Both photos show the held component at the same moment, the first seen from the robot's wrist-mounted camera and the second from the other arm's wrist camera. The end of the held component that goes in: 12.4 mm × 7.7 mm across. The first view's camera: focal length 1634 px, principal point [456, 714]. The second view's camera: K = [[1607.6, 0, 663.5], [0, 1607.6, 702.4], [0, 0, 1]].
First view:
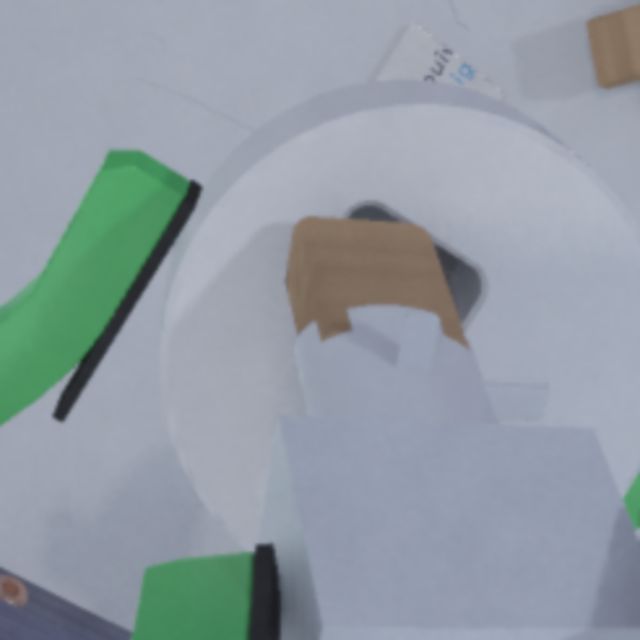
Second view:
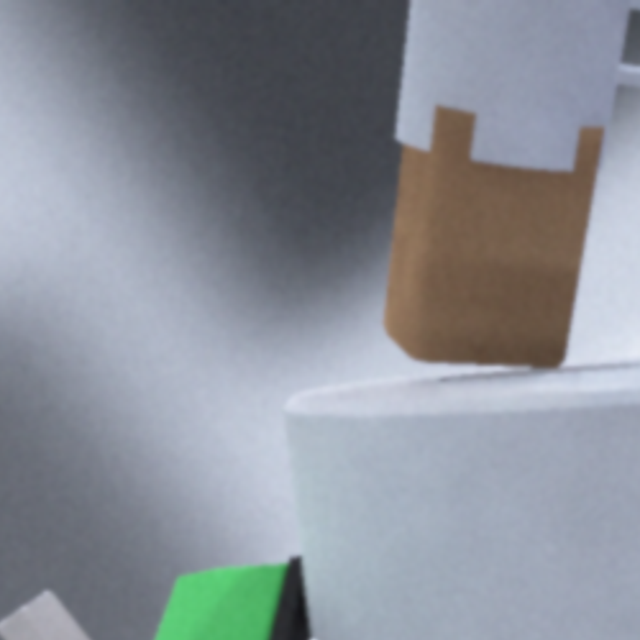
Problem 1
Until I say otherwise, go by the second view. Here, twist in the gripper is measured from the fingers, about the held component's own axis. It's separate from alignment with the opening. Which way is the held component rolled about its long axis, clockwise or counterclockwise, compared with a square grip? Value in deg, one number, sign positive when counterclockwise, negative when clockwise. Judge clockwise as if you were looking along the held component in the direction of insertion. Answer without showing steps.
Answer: -15

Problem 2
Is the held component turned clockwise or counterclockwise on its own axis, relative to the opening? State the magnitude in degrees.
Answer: counterclockwise, 25 degrees

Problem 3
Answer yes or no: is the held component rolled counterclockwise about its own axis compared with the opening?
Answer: yes

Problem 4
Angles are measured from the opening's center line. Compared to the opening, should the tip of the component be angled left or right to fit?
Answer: Right.

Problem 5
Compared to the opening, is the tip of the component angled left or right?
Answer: Left.

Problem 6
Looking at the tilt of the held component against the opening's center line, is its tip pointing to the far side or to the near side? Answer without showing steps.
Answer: far side

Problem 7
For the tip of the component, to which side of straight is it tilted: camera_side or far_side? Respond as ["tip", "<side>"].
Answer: ["tip", "far_side"]

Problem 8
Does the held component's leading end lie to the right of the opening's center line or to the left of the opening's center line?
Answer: left

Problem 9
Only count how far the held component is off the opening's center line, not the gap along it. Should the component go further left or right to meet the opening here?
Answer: right
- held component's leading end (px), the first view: [356, 256]
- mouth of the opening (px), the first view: [400, 283]
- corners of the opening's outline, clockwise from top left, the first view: [361, 196], [492, 280], [436, 366], [307, 287]
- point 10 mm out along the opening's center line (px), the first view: [412, 312]
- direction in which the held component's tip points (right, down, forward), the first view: [-0.20, -0.74, 0.65]
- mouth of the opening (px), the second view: [544, 371]
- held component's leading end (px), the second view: [473, 349]
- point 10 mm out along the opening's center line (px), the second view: [532, 230]
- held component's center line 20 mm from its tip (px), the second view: [514, 64]
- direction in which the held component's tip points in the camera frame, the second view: [-0.19, 0.87, 0.46]
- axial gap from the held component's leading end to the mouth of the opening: 0.19 cm
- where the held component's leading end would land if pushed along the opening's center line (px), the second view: [476, 375]
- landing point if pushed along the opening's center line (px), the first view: [354, 251]

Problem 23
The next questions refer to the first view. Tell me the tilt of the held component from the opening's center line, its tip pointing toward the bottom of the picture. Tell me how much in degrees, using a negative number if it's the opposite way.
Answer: -19
